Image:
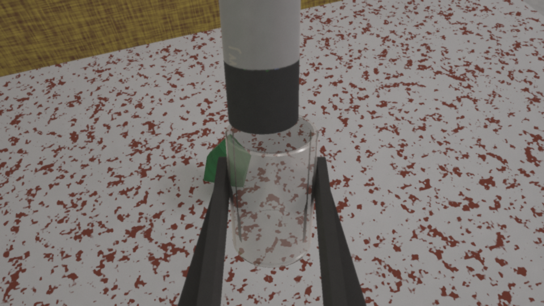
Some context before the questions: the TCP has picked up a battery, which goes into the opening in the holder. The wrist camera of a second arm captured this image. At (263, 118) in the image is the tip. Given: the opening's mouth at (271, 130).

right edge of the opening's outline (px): (311, 130)
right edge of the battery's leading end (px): (298, 118)
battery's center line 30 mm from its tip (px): (260, 15)
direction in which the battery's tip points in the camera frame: [0.02, 0.86, 0.51]
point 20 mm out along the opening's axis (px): (271, 64)
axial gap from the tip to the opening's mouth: 2 mm
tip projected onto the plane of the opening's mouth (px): (263, 123)
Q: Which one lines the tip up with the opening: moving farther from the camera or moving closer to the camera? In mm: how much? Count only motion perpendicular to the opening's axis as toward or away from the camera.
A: closer, 4 mm
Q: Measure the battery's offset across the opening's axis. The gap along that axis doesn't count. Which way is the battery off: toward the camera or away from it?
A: Away from the camera, 4 mm.
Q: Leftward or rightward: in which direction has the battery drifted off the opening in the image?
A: Leftward
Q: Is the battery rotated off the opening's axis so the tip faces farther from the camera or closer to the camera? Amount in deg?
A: closer, 1 degree
